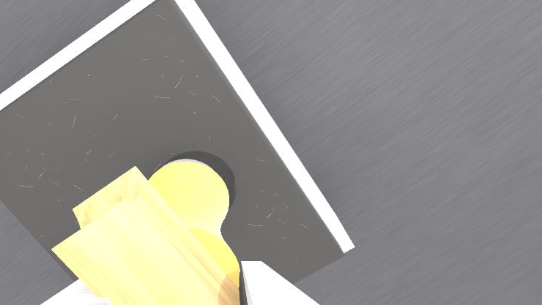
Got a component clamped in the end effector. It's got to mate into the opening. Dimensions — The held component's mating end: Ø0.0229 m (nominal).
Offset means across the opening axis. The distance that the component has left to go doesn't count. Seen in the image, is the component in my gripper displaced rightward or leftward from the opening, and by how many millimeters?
Leftward, 2.9 mm
